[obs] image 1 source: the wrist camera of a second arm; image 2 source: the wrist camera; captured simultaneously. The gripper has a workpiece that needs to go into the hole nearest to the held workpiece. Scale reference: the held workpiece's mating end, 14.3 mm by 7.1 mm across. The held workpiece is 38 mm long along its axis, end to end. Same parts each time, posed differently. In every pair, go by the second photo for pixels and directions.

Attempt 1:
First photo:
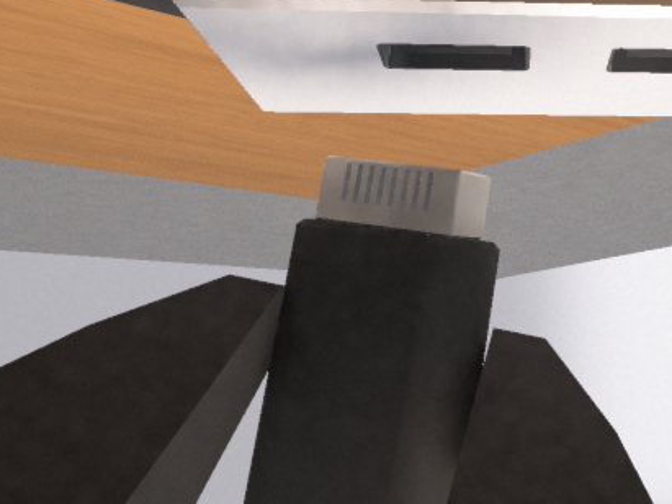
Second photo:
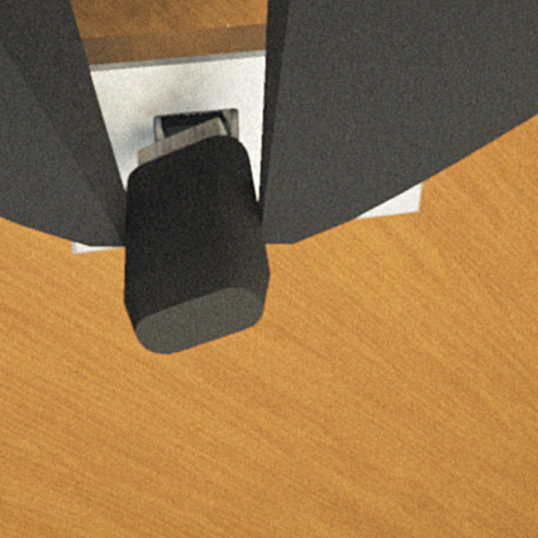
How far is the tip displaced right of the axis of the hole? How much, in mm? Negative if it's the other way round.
-3

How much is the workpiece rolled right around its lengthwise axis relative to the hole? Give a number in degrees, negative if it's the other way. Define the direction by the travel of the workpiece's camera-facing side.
-23

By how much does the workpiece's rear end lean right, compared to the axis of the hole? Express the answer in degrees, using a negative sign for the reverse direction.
-10

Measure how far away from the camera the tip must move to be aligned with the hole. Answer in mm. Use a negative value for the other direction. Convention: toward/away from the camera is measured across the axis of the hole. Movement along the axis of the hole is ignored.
4

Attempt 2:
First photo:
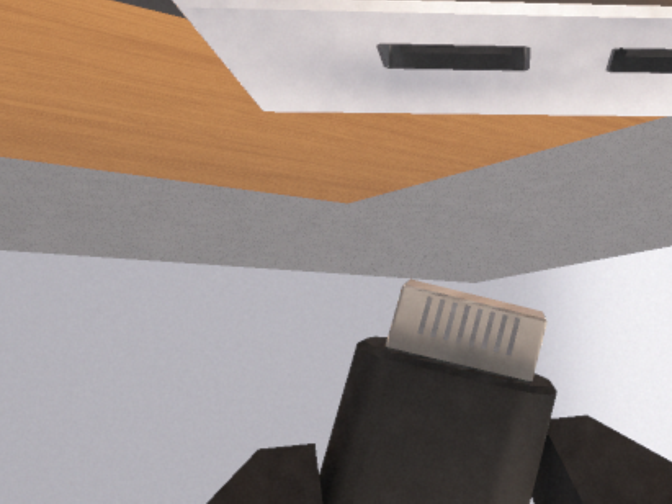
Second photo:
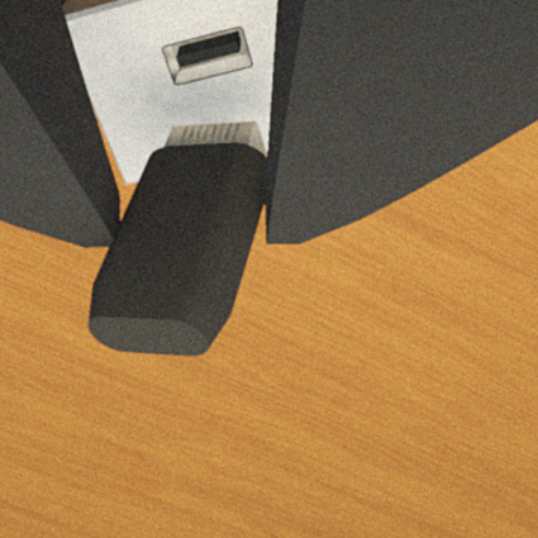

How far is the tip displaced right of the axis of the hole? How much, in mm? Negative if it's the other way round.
5

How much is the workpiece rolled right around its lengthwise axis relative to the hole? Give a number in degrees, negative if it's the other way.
2

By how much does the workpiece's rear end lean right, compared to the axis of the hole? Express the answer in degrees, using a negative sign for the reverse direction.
-8

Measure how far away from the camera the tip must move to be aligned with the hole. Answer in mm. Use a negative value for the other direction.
-3
